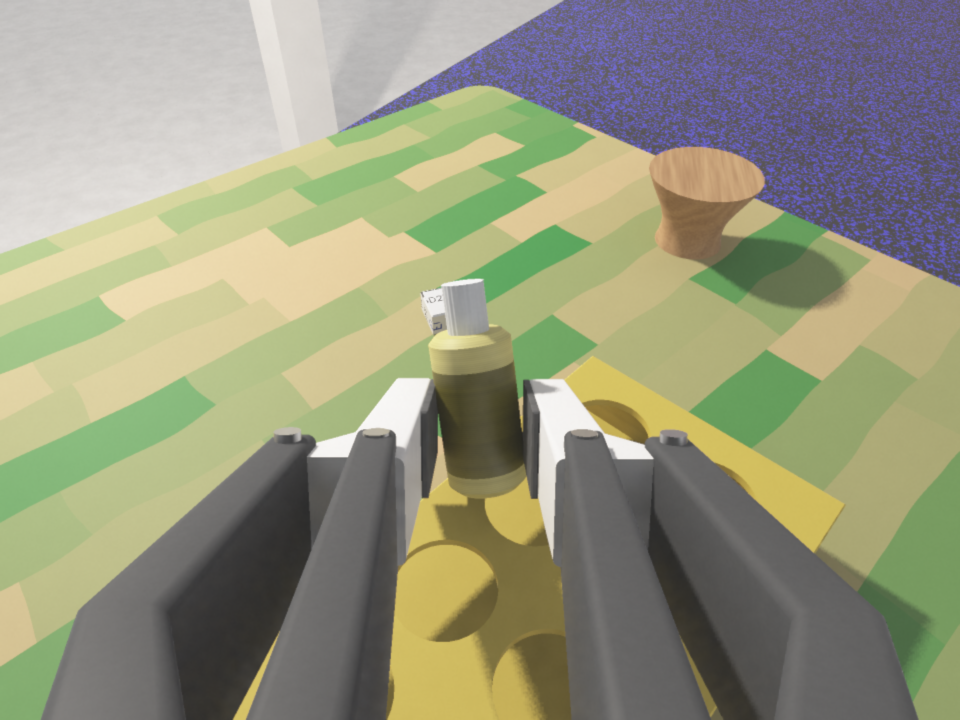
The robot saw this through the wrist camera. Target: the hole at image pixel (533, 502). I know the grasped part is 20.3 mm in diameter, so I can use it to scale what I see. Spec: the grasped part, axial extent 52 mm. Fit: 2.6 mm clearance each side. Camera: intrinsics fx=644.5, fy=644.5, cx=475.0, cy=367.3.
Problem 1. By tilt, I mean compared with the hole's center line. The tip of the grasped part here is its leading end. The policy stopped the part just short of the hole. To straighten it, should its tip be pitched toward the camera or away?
Its tip should be pitched away from the camera.
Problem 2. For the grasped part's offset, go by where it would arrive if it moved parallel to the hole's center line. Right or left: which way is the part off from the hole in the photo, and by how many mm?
Left, 12 mm
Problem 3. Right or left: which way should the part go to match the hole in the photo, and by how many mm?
Right, 12 mm
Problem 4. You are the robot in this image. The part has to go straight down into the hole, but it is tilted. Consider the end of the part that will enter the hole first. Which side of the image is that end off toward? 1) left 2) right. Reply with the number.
2
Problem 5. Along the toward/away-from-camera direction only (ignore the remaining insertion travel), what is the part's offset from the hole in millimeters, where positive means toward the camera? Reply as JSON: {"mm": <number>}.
{"mm": -1}
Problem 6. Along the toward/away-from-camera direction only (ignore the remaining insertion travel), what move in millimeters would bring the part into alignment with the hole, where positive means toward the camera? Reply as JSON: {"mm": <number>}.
{"mm": 1}
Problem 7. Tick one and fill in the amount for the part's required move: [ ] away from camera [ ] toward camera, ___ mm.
Toward camera, 1 mm
